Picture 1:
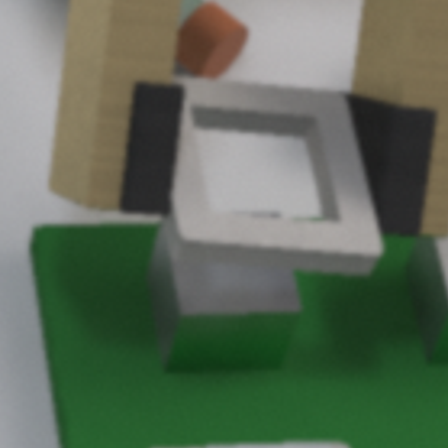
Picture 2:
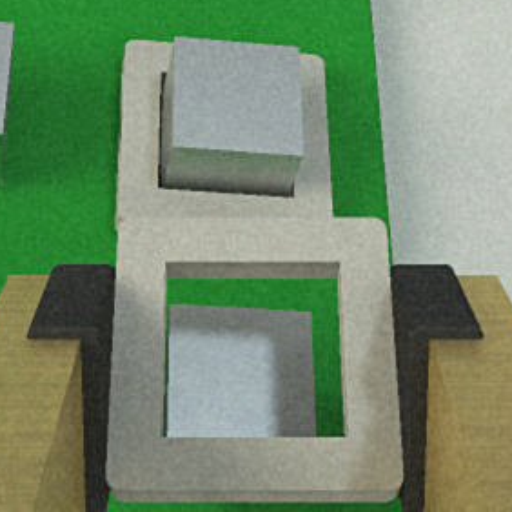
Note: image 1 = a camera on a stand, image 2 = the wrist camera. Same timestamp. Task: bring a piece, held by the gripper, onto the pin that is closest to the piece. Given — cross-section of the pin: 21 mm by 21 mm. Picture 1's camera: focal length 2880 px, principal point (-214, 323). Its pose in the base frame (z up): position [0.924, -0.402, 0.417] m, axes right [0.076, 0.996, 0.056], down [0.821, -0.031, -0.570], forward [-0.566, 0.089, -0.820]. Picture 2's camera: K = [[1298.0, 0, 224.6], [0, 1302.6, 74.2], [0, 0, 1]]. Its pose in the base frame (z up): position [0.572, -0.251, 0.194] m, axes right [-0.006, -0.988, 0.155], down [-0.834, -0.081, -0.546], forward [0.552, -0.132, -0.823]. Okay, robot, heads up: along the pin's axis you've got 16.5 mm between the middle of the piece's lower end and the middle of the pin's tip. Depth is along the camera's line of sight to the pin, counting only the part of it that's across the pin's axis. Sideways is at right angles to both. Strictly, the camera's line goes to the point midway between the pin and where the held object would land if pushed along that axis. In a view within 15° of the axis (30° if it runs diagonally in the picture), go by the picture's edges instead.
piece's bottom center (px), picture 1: (253, 184)
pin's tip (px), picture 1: (231, 262)
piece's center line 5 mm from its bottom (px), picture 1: (263, 166)
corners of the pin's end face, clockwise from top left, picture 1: (162, 215), (280, 212), (301, 310), (181, 314)
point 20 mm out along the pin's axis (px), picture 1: (253, 192)
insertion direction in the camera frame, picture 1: [-0.06, 0.57, 0.82]
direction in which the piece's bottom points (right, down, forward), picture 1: [-0.21, 0.59, 0.78]
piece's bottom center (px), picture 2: (252, 361)
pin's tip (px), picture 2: (241, 376)
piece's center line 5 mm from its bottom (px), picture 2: (253, 348)
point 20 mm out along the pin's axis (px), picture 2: (267, 322)
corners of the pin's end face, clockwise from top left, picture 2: (169, 303), (310, 311), (317, 453), (167, 446)
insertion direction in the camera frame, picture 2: [-0.15, 0.55, 0.82]
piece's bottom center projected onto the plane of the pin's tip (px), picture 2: (232, 404)
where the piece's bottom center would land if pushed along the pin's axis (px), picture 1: (235, 243)

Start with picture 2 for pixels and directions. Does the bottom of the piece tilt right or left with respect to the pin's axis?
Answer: right

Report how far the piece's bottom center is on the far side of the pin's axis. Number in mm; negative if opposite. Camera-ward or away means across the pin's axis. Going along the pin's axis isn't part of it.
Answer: -4.3

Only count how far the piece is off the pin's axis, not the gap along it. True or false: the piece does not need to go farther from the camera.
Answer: False

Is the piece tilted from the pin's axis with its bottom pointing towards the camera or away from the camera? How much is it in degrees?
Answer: away, 5°

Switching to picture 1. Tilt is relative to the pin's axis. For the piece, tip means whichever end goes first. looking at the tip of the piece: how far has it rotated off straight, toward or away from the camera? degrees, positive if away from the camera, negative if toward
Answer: -5°

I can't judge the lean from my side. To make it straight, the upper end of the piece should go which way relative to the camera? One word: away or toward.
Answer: toward
